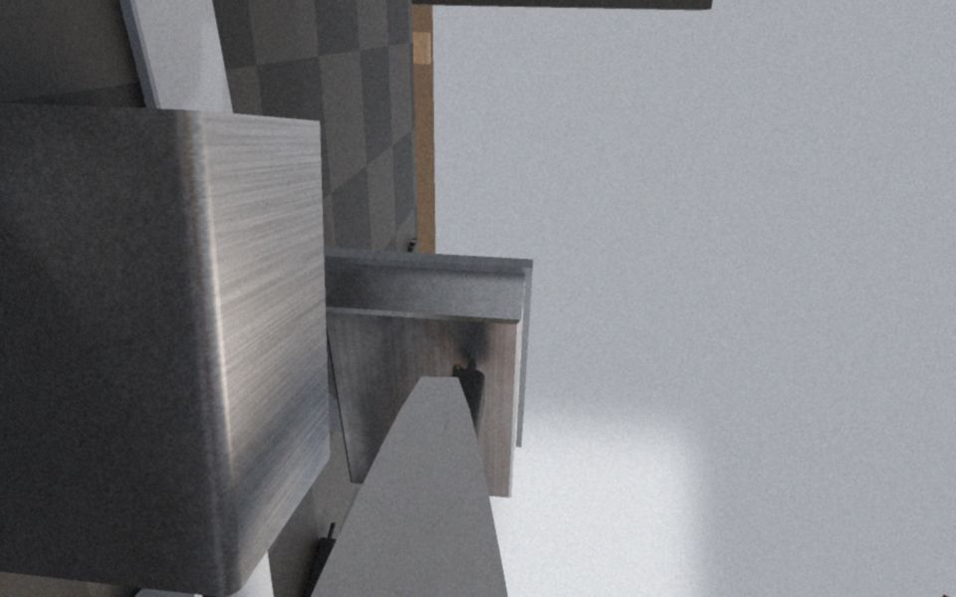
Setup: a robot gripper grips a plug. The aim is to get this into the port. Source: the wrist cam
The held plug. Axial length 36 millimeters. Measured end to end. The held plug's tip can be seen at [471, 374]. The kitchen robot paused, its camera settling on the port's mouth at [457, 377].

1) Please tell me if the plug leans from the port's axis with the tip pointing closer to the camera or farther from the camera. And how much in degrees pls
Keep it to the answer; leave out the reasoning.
10° farther
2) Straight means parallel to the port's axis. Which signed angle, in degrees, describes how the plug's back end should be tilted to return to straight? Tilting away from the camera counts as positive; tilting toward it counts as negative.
+10°
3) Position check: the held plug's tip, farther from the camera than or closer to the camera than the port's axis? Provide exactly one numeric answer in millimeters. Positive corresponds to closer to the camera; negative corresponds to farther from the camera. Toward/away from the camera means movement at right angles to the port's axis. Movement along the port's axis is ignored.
3
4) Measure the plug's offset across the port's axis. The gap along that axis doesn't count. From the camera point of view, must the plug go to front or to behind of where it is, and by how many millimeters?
To behind, 3 mm
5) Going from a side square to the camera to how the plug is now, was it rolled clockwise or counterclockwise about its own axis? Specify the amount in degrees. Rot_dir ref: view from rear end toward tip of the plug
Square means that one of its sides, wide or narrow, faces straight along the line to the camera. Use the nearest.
10° counterclockwise
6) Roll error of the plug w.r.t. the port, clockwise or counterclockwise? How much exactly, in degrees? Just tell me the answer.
0°
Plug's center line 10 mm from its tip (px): [467, 395]
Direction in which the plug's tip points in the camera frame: [0.11, -0.38, 0.92]
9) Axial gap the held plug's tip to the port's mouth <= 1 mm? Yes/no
Yes
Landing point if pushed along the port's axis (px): [472, 372]
